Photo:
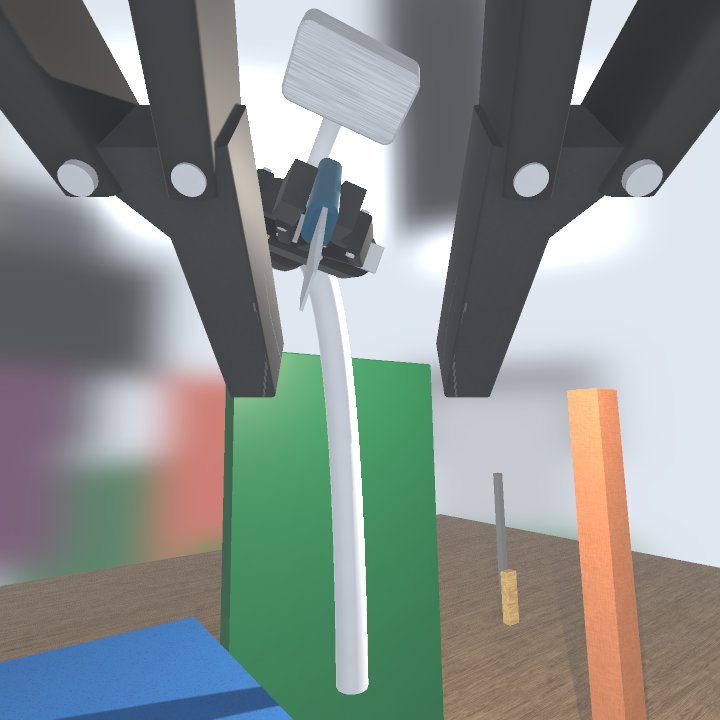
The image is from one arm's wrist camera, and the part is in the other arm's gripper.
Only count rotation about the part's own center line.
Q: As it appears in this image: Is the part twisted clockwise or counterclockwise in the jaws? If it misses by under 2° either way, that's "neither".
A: Counterclockwise
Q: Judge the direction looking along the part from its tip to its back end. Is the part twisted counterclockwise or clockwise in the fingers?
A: Counterclockwise
